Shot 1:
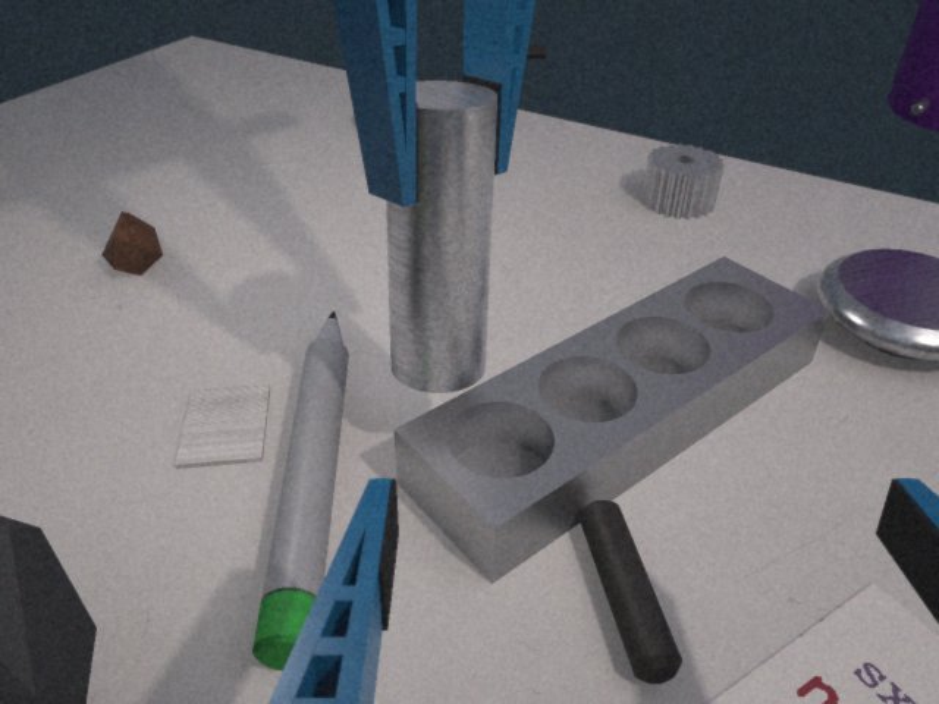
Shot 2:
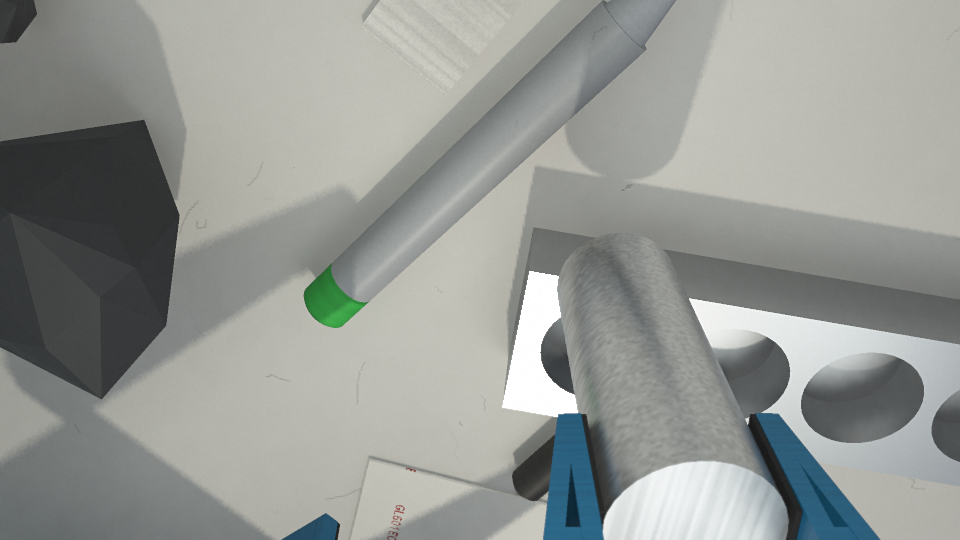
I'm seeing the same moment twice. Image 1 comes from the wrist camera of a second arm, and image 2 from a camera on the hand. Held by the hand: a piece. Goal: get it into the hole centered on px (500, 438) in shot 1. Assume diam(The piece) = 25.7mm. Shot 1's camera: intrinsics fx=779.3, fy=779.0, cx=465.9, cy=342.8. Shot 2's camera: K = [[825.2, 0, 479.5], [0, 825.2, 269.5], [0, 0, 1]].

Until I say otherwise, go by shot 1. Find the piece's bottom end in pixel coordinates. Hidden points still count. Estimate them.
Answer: (438, 366)
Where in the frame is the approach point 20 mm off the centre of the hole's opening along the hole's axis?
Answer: (503, 379)
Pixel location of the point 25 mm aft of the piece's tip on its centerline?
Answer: (438, 283)
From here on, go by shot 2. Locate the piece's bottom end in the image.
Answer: (616, 287)
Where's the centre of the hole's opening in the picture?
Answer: (598, 354)
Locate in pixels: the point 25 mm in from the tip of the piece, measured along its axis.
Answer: (636, 349)
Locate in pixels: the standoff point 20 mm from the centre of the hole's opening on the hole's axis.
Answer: (600, 408)
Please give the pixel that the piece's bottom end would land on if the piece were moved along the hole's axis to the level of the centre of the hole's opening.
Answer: (614, 266)
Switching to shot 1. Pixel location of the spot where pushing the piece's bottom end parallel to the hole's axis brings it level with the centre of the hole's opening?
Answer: (438, 390)
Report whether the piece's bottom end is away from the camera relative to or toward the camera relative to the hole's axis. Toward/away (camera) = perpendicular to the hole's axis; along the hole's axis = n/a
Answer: away
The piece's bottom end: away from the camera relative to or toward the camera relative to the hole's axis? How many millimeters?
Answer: 18.3 mm away
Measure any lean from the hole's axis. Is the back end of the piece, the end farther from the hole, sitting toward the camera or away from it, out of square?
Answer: Away from it
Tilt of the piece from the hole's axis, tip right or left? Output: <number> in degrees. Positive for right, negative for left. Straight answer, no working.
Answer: -0.9
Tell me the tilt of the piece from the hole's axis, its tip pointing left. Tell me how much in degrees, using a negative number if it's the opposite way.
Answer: 0.9
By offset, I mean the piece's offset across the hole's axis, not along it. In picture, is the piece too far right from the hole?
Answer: No
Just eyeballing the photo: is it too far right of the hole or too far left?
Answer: It's too far left.
